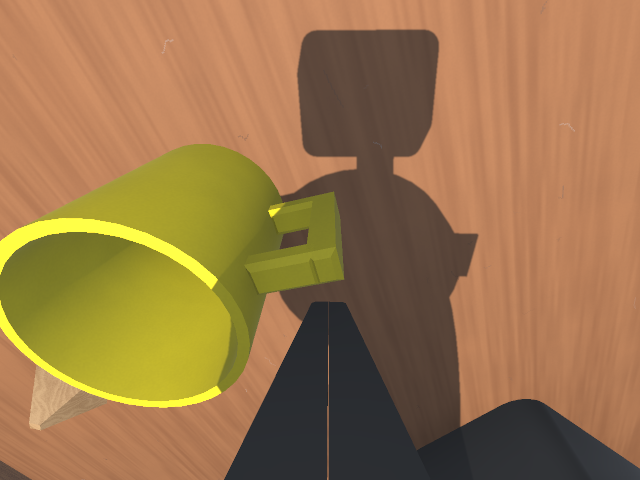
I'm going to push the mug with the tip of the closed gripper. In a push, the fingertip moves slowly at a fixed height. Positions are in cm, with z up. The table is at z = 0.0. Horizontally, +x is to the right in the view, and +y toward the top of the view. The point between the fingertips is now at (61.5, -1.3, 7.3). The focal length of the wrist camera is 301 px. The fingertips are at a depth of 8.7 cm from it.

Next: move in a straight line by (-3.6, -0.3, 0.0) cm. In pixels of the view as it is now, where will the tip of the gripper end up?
(206, 311)

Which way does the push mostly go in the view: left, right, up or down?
left

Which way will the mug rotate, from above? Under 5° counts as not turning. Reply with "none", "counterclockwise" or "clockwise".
none

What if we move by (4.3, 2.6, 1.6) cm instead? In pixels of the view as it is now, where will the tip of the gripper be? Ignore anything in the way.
(549, 265)

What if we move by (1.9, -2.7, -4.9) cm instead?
(369, 279)
